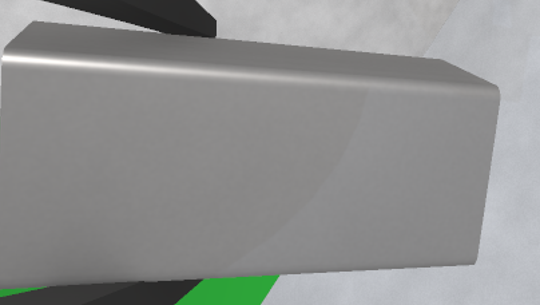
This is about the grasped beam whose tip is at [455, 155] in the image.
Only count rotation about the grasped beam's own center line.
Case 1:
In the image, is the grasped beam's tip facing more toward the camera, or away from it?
away
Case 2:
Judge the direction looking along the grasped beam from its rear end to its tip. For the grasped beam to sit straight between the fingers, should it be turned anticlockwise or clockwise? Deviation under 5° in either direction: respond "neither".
anticlockwise
